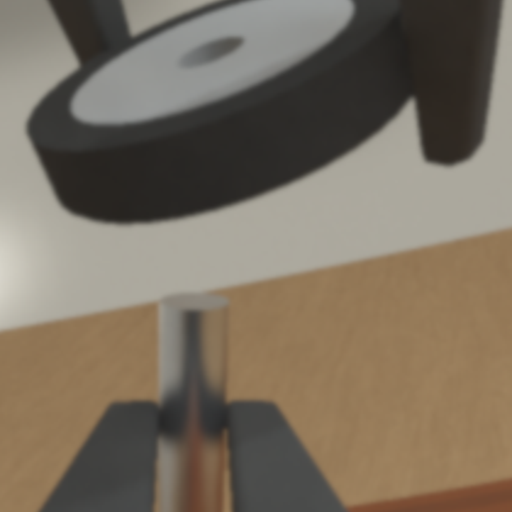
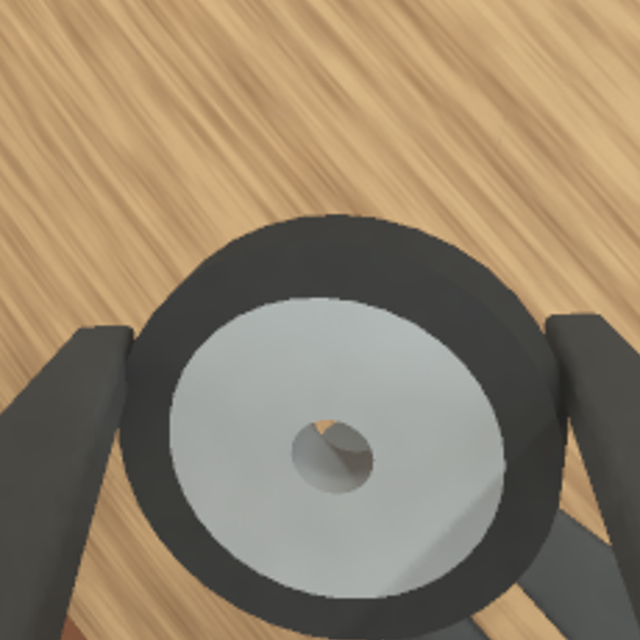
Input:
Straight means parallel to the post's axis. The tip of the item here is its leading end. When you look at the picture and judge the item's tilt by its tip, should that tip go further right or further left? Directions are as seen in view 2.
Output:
The tip should go further left.

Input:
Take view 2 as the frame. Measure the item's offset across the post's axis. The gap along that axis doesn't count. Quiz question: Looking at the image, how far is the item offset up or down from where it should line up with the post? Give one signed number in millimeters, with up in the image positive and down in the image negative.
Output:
+5.0 mm

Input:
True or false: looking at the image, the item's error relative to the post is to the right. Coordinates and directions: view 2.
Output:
True

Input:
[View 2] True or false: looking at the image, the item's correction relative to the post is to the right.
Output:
False

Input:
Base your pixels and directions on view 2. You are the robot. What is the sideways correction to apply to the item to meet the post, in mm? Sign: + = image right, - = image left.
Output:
-2.2 mm

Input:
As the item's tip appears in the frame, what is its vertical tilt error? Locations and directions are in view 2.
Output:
Tip tilted up

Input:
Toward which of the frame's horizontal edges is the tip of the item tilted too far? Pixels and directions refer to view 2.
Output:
Toward the top edge
